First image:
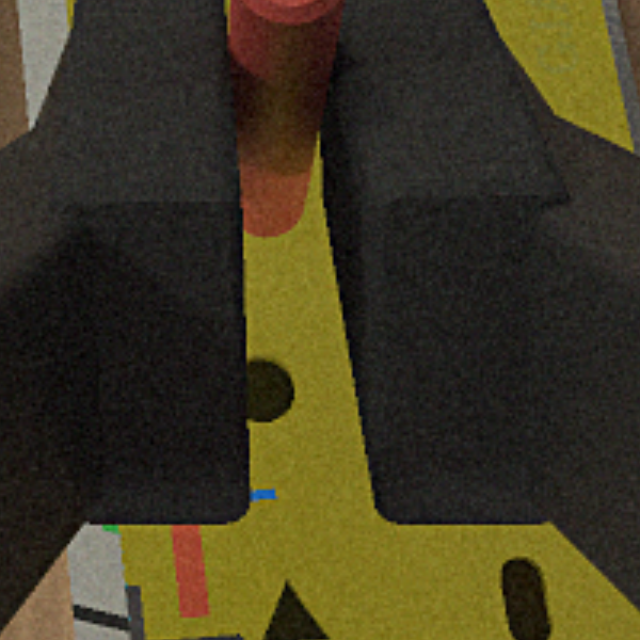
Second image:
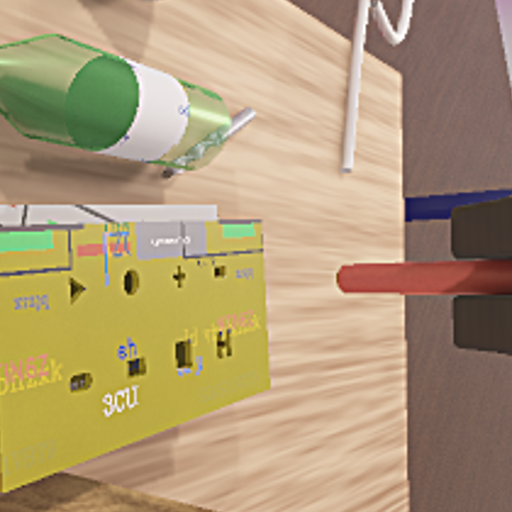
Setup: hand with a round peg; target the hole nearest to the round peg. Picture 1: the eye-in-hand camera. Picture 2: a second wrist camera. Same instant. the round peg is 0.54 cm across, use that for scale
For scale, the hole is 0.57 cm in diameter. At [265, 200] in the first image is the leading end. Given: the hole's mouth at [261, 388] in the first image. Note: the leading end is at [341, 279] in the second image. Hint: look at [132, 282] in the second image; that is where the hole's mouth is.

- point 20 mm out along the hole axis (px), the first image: [266, 333]
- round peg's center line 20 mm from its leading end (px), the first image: [272, 130]
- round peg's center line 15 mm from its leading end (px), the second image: [435, 278]
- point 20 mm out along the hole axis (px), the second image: [214, 281]
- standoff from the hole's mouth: 43 mm
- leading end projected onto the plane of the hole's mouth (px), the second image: [142, 281]
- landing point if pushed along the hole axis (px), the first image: [255, 345]
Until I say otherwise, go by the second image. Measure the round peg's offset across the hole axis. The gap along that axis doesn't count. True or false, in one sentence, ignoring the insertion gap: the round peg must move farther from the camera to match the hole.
False, it must not move farther from the camera.
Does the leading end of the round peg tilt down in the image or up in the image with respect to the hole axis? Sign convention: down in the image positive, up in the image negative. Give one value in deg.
0
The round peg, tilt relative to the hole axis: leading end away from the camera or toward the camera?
away
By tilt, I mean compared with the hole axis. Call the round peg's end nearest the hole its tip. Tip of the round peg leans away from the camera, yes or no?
Yes
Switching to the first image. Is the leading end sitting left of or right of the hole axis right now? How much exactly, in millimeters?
0 mm
